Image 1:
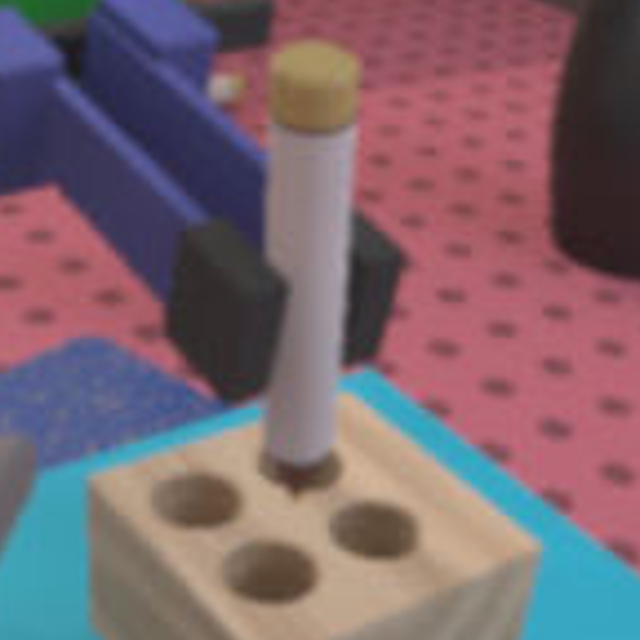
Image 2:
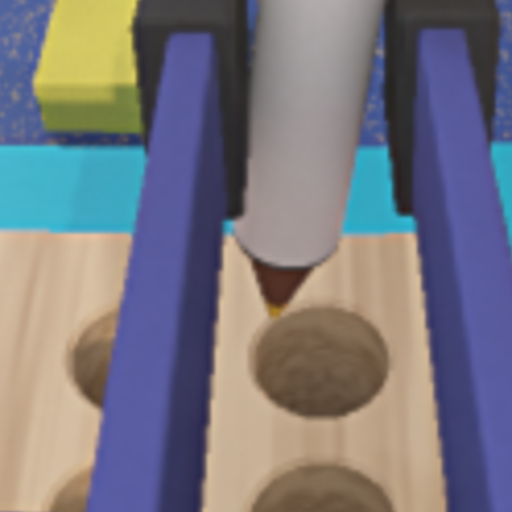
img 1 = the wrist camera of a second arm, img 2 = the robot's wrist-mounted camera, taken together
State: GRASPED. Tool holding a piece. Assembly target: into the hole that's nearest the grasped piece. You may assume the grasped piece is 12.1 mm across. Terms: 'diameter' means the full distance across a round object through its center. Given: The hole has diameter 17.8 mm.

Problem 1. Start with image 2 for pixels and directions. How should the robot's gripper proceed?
Swing the piece's rear end 7.9° to the left and 5.8° toward the viewer, pivoting on its bottom. Shift the piece 6 mm to the right. Then slide it straight in.
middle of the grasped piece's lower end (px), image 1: (295, 500)
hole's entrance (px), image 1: (269, 569)
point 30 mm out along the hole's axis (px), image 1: (281, 430)
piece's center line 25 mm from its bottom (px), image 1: (300, 395)
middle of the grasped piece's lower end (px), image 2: (273, 315)
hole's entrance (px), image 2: (321, 357)
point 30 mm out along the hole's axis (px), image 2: (320, 210)
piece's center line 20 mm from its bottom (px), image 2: (291, 196)
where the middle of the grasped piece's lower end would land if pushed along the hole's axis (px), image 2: (277, 368)
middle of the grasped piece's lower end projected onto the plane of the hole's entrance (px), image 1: (289, 553)
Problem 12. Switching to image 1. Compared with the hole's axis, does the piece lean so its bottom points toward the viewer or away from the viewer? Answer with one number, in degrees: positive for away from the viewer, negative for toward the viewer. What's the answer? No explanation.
9.5
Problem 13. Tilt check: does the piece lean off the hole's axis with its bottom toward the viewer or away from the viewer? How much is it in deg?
9.5° away
